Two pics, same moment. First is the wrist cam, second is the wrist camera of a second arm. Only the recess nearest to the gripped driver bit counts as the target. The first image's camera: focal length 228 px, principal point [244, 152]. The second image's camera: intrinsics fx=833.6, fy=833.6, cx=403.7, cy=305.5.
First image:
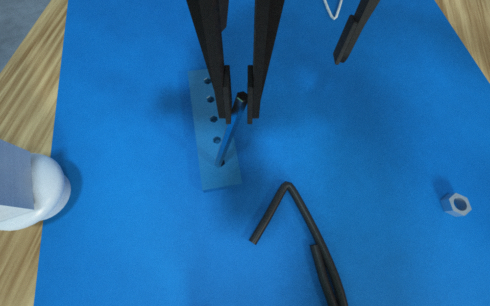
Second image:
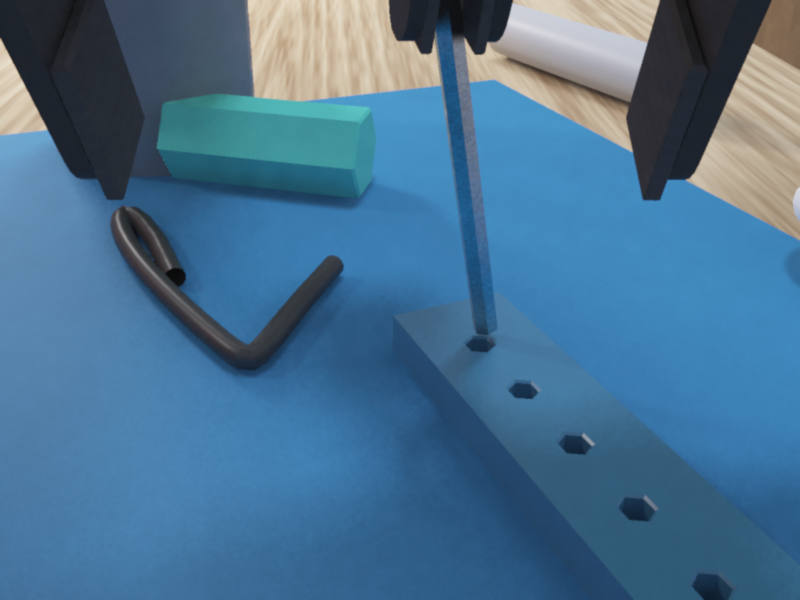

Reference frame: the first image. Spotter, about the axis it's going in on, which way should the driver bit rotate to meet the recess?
Counterclockwise
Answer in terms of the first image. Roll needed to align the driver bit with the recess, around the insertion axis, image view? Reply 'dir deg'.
ccw 16
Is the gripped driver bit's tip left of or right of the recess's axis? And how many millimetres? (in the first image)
Left, 2.0 mm
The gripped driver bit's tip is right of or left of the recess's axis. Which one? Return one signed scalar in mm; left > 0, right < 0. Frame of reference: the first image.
2.0
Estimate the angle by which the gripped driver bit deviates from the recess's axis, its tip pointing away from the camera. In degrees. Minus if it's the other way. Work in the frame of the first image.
0
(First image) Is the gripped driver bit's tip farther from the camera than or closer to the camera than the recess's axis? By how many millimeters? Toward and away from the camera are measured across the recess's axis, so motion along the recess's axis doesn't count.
Closer, 1.3 mm
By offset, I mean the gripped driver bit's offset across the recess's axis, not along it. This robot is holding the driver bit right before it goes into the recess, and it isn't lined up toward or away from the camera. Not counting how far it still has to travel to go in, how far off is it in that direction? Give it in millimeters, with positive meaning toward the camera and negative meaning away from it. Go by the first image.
+1.3 mm
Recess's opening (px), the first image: [220, 162]
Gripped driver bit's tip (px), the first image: [217, 163]
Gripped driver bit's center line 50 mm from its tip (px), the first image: [232, 125]
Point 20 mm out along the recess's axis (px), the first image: [218, 151]
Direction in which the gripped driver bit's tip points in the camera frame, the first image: [-0.23, 0.39, 0.89]
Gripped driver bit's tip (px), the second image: [485, 328]
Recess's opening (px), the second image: [479, 343]
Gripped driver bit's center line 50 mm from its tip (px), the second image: [455, 90]
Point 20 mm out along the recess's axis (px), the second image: [487, 253]
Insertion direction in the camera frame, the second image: [-0.02, 0.86, 0.51]
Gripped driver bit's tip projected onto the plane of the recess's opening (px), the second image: [484, 338]
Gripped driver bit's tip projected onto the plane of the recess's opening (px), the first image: [217, 164]
